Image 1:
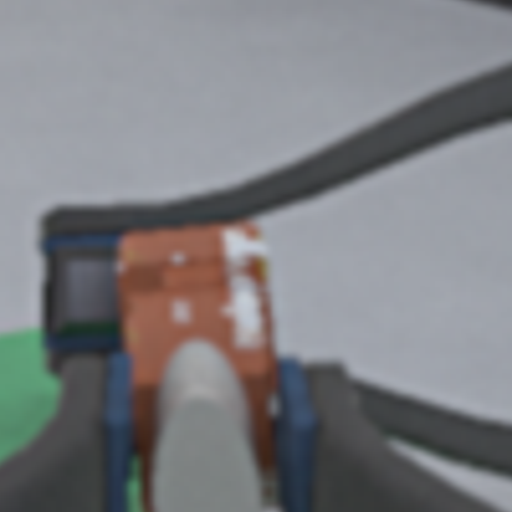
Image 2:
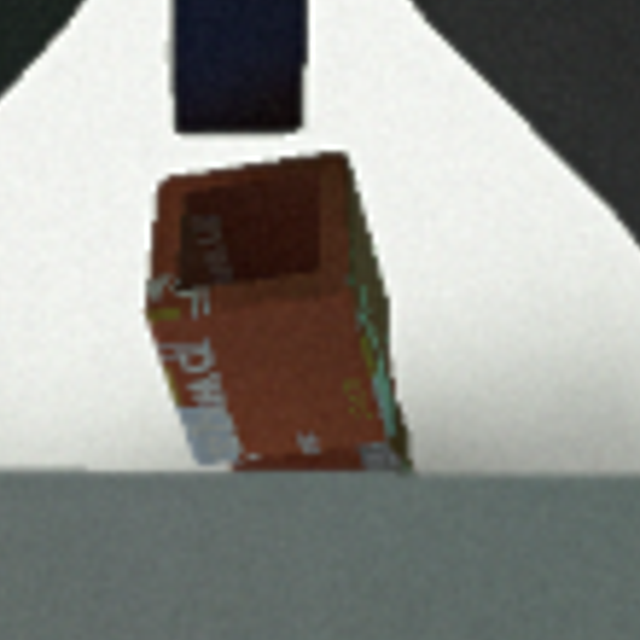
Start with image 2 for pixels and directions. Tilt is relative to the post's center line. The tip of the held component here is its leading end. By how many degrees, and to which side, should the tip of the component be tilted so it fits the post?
14.5° to the right

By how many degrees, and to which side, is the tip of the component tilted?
14.5° to the left

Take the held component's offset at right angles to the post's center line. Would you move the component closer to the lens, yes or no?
No

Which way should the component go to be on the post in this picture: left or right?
left

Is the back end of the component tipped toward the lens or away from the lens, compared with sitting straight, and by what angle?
Away from the lens, 5.4°

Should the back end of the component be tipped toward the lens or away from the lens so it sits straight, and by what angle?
Toward the lens, 5.4°
